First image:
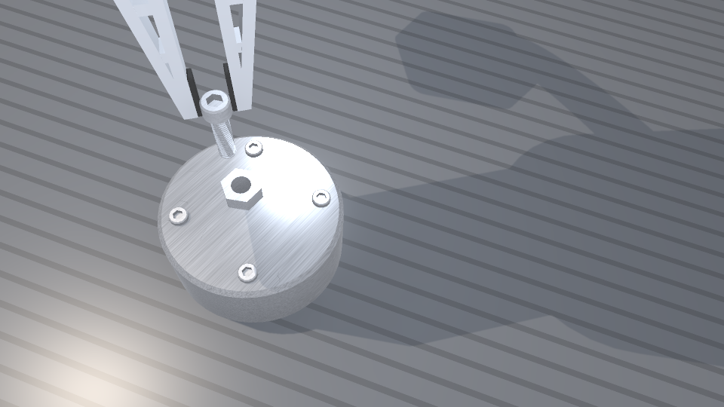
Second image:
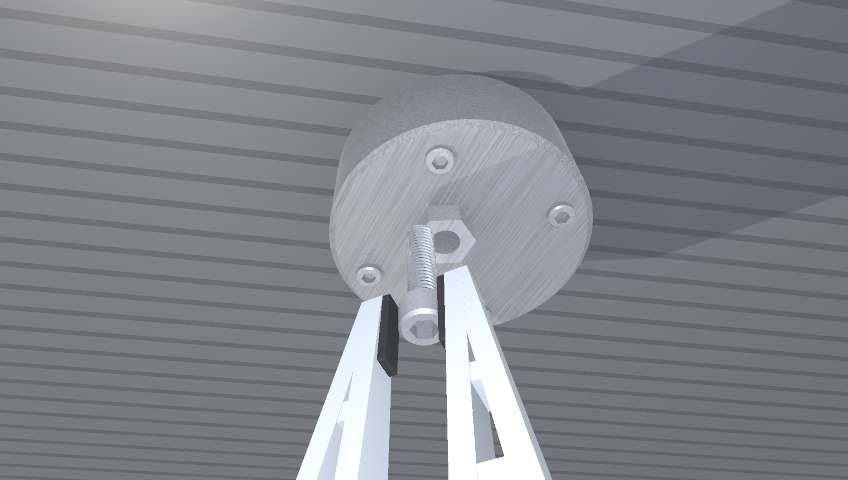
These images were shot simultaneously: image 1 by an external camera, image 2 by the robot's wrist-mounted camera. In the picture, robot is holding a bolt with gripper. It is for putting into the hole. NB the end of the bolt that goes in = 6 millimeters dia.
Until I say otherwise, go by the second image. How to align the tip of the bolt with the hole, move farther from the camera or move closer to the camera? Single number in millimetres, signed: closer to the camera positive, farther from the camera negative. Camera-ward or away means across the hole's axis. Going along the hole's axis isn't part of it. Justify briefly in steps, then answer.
The second image: tip at [419, 234], hole at [445, 242]
The first image: tip at [227, 152], hole at [241, 184]
Let g be the gap along the axis, d the offset away from the second image's camera, and s the offset to the right in the second image
s ≈ -5.5 mm
In the second image it looks -2.2 mm out along the axis: 0.62 g + 0.79 d + 0.03 s = -2.2
In the first image it looks 12.0 mm out along the axis: 0.53 g - 0.78 d - 0.34 s = 12.0
Solving: g = 7.1 mm, d = -8.2 mm
Answer: -8.2
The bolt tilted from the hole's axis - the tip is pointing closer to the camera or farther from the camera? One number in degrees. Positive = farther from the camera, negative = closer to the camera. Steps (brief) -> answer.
If it were straight, the bolt would be seen about 37° from end-on
It's seen about 37° from end-on
Its back end leans 37 - 37 = 0°
Answer: 0
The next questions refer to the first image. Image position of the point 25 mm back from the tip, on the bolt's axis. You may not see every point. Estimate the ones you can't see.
[215, 105]
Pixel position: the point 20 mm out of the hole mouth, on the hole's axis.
[233, 152]
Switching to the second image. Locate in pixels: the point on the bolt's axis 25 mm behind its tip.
[424, 319]
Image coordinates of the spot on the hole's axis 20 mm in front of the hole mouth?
[451, 302]
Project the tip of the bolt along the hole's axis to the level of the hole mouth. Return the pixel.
[418, 215]
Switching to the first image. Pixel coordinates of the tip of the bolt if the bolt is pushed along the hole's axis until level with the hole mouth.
[230, 163]
